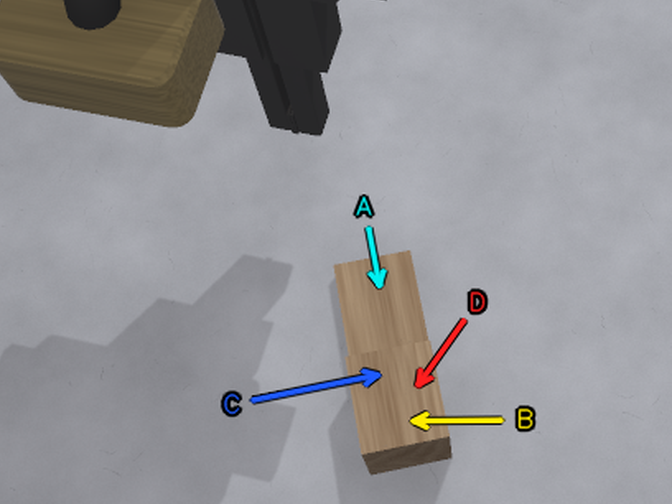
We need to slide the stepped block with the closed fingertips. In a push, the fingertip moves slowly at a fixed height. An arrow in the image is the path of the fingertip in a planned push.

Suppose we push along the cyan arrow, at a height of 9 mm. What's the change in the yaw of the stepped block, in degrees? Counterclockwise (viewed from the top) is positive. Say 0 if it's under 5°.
0

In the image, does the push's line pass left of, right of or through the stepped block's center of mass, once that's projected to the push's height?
Through it

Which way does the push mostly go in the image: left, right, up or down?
down

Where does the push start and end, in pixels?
From (368, 228) to (379, 285)
